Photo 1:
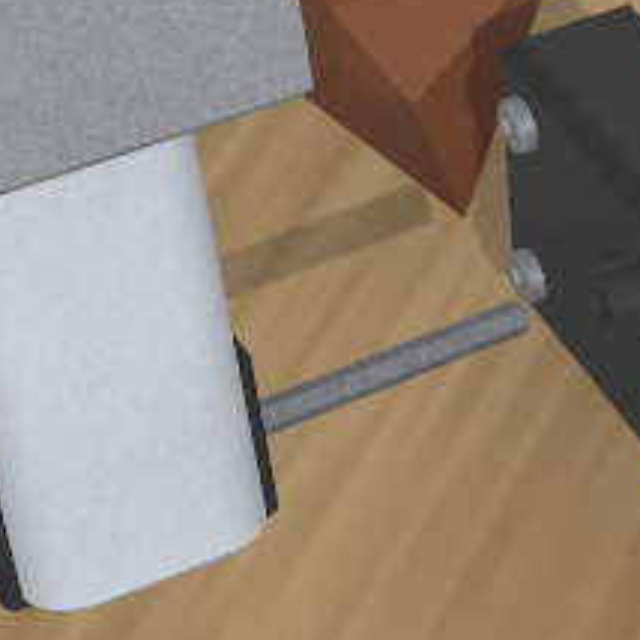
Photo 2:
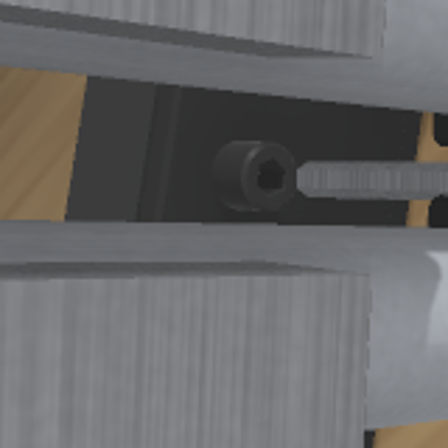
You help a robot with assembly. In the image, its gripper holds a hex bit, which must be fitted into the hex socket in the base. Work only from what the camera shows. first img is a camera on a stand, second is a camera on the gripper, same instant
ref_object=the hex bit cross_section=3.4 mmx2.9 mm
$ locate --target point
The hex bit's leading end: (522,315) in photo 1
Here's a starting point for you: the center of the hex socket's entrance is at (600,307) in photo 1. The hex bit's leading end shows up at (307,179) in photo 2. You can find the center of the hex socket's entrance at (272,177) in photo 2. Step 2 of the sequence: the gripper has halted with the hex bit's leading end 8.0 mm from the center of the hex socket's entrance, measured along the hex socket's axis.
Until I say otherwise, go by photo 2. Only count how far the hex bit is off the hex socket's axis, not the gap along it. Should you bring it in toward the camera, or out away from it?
Out away from it
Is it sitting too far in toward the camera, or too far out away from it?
Too far in toward the camera
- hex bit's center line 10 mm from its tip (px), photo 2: (380,180)
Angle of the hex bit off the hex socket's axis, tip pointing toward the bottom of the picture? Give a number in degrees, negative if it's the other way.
+2
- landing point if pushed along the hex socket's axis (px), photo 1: (598,287)
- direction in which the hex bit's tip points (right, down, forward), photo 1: [0.84, -0.36, 0.41]
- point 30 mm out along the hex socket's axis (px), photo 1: (310,414)
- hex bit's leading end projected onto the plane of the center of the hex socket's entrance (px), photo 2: (252,175)
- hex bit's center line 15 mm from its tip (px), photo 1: (379,371)
